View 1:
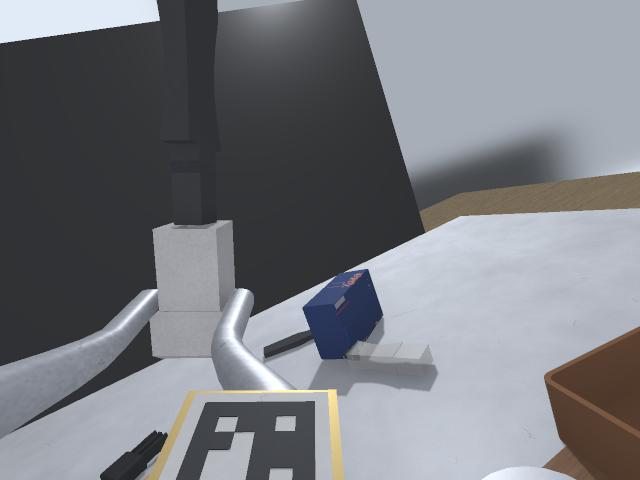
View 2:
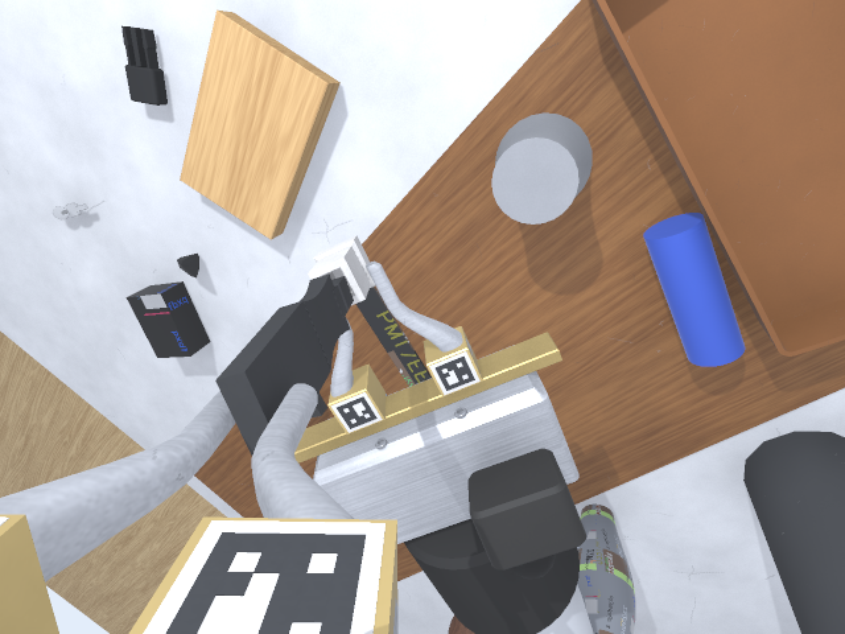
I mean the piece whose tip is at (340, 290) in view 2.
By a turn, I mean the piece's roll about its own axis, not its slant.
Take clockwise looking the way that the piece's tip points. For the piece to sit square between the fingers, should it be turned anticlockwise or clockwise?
Clockwise
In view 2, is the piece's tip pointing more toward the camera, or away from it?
Away
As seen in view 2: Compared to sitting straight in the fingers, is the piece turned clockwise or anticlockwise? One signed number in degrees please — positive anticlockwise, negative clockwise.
+18
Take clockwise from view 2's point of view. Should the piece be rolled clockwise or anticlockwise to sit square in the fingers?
Clockwise
